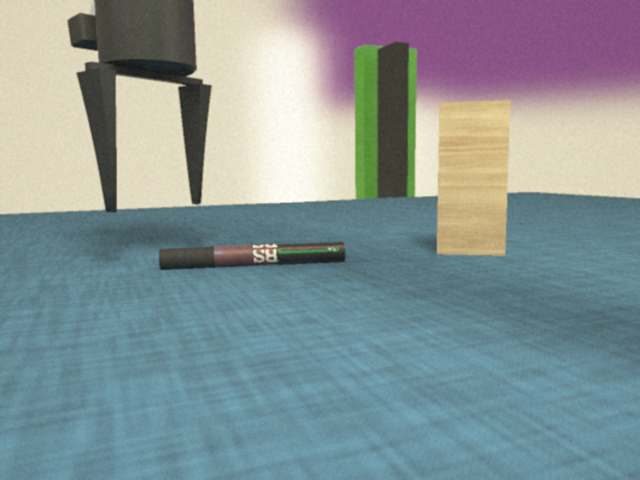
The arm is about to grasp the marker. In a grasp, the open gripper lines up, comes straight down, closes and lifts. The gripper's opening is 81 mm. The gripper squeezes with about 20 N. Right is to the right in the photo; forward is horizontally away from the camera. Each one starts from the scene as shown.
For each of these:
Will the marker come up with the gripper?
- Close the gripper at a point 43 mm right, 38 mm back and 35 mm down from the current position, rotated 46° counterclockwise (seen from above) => Yes.
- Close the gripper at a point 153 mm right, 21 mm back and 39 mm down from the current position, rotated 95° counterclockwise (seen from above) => No.
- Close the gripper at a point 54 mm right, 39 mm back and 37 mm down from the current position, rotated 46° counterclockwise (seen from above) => Yes.
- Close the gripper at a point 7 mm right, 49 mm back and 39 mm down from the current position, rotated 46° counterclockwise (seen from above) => No.
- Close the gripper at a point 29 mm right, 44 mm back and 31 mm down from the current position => No.
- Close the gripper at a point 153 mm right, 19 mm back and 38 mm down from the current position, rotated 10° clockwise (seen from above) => No.
